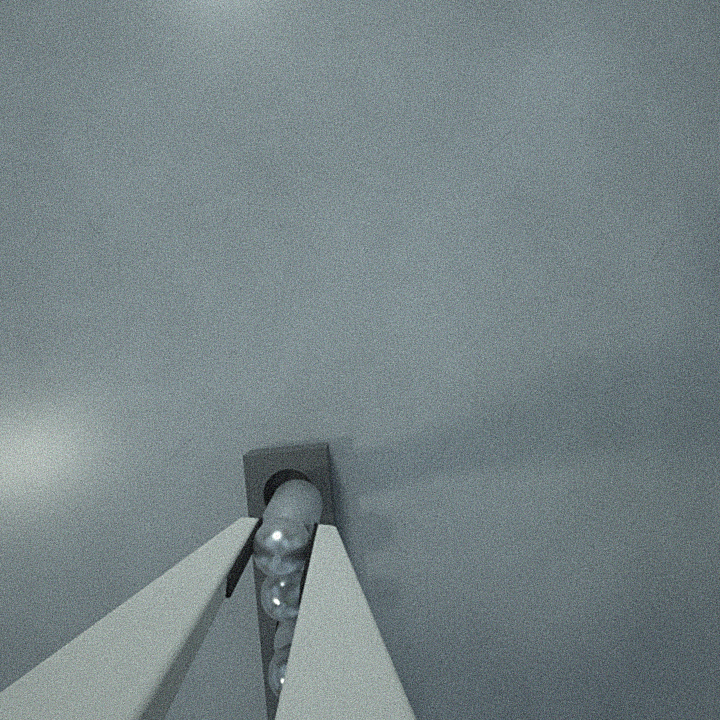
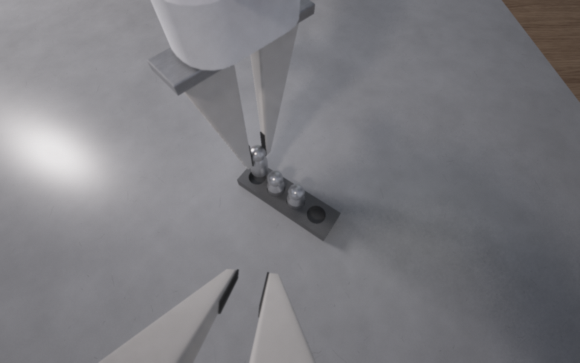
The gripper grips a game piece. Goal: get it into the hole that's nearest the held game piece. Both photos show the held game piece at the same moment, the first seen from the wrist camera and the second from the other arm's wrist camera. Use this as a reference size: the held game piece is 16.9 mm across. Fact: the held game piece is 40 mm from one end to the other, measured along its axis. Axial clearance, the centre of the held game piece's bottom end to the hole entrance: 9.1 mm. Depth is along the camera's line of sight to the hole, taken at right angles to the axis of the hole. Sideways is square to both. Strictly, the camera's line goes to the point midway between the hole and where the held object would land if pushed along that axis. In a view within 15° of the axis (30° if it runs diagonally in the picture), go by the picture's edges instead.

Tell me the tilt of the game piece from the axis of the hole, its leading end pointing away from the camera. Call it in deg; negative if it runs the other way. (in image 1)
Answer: -2
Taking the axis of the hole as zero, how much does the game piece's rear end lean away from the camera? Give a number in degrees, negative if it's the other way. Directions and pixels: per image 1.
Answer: +2
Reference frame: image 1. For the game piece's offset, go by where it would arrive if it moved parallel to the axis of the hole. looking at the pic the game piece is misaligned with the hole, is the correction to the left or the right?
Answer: to the left
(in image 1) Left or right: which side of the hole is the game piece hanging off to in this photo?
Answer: right
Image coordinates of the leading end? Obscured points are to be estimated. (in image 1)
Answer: (297, 504)
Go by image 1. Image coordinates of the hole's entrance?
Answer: (288, 494)
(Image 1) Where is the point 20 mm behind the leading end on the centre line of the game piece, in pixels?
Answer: (288, 528)
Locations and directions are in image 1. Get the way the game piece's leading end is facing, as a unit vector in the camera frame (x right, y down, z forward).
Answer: [0.01, -0.03, 1.00]
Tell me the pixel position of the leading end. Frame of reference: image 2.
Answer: (259, 170)
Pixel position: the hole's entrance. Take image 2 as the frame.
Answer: (257, 176)
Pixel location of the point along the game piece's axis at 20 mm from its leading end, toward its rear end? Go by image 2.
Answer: (258, 160)
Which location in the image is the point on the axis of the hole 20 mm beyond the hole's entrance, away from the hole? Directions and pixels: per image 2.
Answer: (255, 166)
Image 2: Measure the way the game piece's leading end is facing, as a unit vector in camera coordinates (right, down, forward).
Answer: [-0.03, 0.42, 0.90]
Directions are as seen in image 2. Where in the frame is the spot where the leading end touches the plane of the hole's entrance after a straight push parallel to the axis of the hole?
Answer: (260, 174)
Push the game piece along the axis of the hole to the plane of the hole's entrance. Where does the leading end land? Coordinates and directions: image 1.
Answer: (300, 496)
